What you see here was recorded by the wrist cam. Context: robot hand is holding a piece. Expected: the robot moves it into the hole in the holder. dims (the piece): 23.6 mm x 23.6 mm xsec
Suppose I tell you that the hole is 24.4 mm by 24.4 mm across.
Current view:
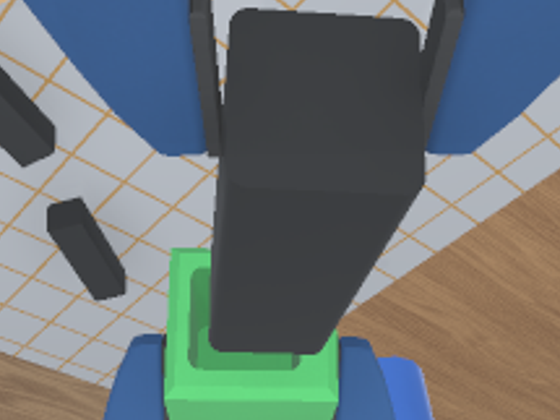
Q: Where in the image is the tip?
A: (267, 297)
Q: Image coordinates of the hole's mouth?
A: (244, 317)
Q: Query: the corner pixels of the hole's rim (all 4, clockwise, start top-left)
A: (191, 266), (299, 268), (300, 370), (187, 369)
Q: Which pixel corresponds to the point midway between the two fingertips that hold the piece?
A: (315, 137)
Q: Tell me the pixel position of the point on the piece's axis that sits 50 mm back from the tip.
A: (298, 192)
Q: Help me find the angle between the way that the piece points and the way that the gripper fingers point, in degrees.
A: 8.1°
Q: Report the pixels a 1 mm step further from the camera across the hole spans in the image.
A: 4.2
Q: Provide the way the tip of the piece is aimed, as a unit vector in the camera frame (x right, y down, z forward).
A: [-0.09, 0.23, 0.97]
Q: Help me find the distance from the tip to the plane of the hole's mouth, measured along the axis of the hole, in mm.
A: 12.4 mm
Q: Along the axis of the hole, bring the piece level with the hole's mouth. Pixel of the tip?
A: (265, 320)
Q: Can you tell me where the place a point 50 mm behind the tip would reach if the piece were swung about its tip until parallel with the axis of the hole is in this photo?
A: (277, 161)
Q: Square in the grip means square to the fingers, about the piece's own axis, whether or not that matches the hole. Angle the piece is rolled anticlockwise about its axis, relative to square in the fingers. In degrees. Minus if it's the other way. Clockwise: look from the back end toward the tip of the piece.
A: -0.4
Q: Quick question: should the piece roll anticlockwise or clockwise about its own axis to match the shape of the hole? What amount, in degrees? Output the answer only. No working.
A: 0.0°
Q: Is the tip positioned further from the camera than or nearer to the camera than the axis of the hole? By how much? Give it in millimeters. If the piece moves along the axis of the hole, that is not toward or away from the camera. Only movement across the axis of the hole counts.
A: Nearer, 0.5 mm
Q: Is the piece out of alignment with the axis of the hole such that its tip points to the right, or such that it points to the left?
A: Left
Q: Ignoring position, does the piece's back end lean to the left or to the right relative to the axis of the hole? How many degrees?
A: Right, 3.8°
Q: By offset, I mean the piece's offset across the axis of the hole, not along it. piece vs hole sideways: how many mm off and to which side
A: 4.5 mm, right
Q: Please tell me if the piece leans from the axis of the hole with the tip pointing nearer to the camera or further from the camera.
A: Further
